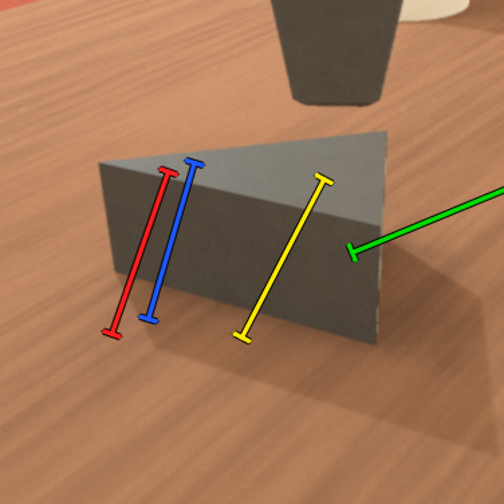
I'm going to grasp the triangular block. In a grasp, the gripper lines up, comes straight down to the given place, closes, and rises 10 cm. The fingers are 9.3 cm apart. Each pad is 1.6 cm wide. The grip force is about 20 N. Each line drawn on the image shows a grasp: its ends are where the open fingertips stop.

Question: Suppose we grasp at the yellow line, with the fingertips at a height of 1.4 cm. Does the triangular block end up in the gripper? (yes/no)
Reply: yes
